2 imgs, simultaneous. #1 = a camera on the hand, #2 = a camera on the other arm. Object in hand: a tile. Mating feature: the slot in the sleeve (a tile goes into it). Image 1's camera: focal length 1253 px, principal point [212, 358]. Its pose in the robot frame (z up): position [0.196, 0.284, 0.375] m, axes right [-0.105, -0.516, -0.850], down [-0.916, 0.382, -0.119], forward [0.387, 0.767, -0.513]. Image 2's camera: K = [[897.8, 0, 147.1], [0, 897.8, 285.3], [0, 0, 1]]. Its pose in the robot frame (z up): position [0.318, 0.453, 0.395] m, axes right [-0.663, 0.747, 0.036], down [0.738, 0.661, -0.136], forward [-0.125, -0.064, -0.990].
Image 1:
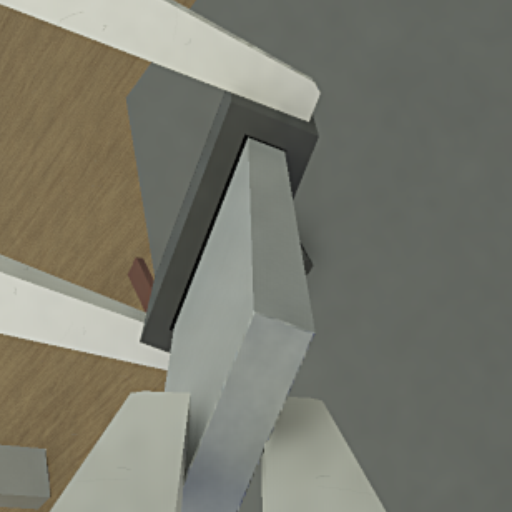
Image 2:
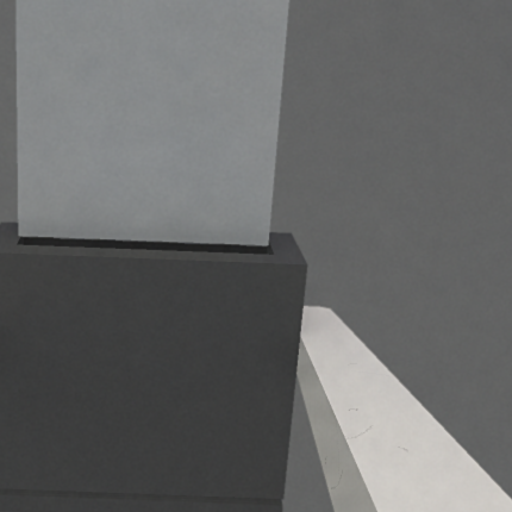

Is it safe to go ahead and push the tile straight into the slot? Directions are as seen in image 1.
Yes. It's lined up and straight, so guide it straight in.
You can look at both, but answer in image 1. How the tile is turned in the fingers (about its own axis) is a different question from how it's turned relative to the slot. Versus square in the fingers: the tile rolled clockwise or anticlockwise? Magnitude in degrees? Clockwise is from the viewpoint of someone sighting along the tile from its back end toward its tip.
clockwise, 19 deg
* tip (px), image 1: [227, 242]
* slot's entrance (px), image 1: [226, 242]
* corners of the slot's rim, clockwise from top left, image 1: [244, 134], [287, 150], [209, 344], [169, 329]
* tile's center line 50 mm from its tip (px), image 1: [224, 340]
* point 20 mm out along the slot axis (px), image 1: [224, 275]
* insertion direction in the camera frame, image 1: [0.02, -0.35, 0.94]
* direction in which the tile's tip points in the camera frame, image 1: [0.02, -0.35, 0.94]
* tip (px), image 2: [143, 235]
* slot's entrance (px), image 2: [145, 242]
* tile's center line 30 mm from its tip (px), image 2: [151, 22]
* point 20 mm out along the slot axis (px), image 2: [151, 104]
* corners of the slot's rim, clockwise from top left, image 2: [23, 230], [268, 239], [274, 254], [16, 244]
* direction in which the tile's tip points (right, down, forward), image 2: [-0.04, 0.94, 0.33]
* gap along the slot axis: 0.9 mm
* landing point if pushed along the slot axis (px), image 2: [143, 241]
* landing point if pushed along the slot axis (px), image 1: [227, 240]
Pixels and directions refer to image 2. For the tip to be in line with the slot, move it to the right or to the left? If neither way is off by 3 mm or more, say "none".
none
